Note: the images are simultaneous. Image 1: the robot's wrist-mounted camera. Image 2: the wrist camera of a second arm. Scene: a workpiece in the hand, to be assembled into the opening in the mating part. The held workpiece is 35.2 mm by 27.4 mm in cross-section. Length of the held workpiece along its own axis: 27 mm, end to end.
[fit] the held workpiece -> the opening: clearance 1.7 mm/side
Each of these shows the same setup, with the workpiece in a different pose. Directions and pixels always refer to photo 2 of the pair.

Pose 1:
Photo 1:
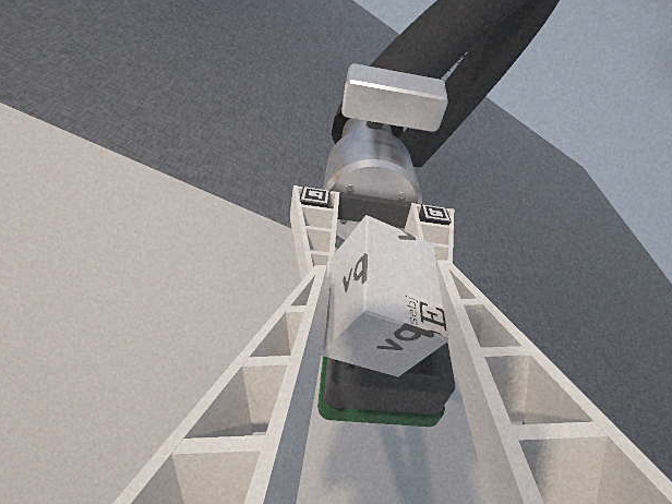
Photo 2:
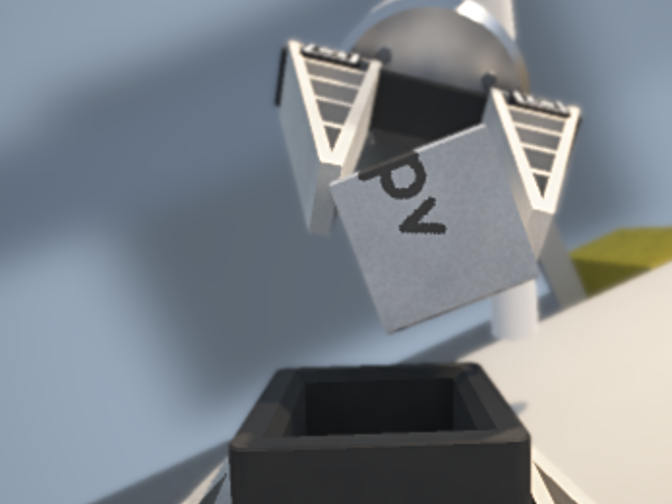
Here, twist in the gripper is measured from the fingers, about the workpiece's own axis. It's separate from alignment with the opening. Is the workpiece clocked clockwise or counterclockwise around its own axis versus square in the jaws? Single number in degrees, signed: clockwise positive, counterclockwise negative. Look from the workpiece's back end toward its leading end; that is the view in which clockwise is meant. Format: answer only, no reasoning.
2

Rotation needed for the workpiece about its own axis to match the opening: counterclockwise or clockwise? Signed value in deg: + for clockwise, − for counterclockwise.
0

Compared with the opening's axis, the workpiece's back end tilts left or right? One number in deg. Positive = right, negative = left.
-20

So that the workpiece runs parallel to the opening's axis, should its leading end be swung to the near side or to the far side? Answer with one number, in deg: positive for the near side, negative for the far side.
-2

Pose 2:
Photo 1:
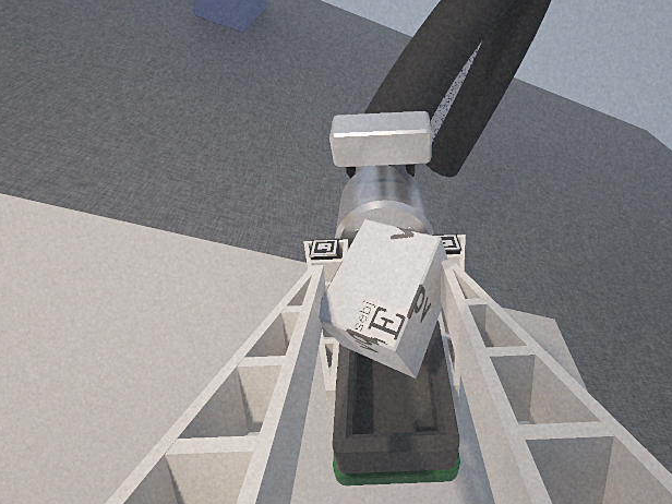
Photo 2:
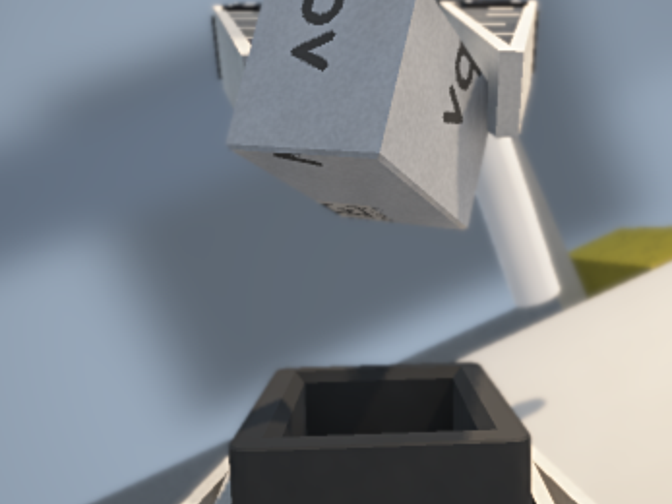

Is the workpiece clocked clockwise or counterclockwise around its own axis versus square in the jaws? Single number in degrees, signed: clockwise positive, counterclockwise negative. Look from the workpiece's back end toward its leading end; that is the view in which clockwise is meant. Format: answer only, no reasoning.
28

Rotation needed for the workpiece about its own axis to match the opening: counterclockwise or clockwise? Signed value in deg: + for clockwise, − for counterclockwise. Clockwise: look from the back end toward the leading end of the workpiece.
-29

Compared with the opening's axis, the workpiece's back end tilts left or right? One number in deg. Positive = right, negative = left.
15

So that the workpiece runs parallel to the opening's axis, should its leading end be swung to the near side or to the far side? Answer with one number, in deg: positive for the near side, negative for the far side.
-13

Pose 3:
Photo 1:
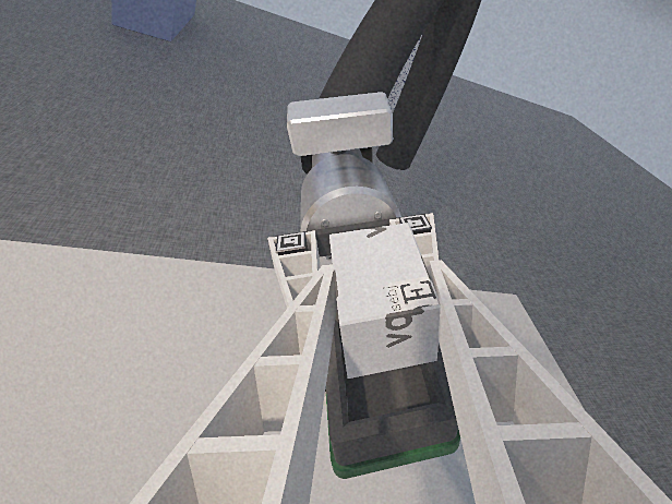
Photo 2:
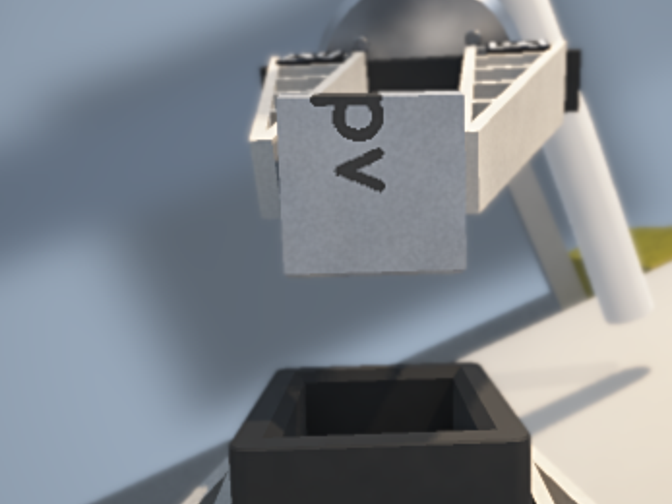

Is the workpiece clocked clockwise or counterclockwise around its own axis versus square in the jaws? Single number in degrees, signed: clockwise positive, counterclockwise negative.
-9

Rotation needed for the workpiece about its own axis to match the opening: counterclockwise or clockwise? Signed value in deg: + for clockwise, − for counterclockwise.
0

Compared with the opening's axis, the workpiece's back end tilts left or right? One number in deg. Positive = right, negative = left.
0

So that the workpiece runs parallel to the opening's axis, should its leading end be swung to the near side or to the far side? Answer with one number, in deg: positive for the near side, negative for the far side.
0

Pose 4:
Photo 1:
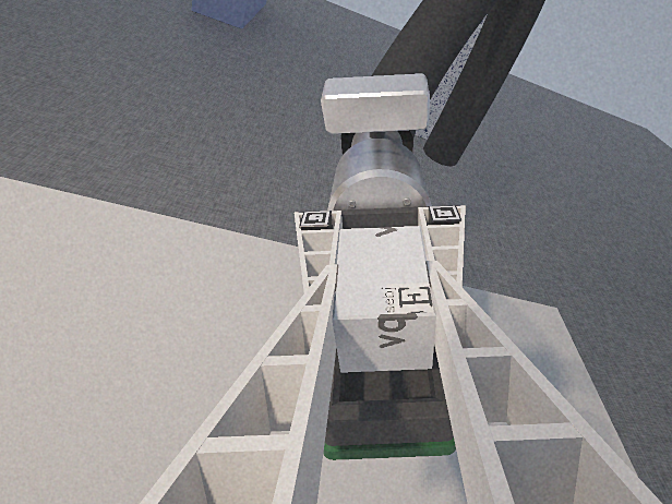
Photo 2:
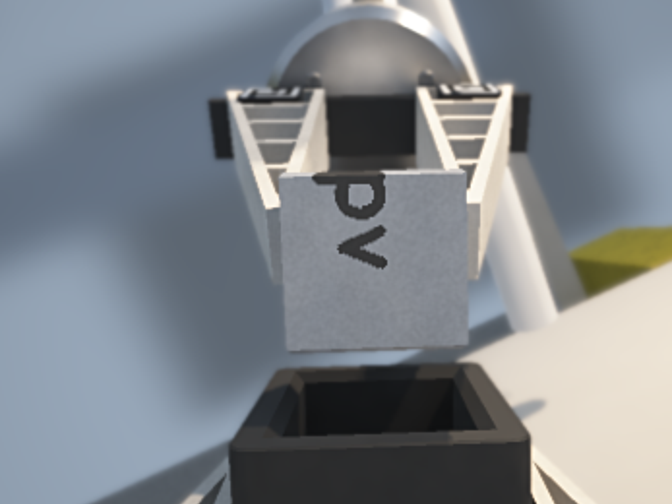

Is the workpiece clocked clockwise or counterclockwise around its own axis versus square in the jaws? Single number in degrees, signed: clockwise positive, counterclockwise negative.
0

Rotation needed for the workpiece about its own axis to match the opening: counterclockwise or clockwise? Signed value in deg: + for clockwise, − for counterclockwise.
0

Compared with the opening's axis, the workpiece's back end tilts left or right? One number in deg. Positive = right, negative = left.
0

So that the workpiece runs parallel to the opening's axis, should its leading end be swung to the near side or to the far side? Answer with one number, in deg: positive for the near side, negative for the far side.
0
